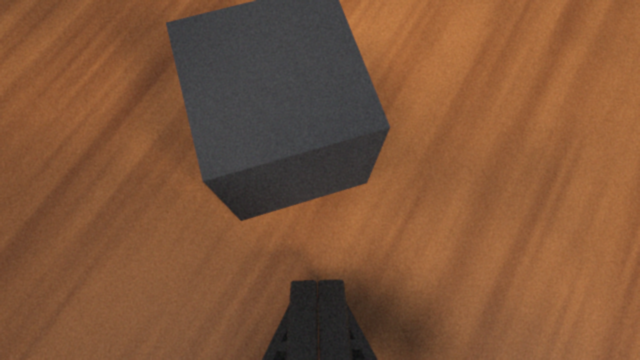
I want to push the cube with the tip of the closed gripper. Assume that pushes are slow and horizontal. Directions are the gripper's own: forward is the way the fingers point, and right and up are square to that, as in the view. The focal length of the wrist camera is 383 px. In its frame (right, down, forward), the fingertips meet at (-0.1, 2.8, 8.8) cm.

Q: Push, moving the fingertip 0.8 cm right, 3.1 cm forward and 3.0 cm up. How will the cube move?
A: It slides, and turns counterclockwise by about 35° (seen from above).

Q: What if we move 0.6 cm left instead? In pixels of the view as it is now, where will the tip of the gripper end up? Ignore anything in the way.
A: (292, 300)

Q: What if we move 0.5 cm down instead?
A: (318, 316)
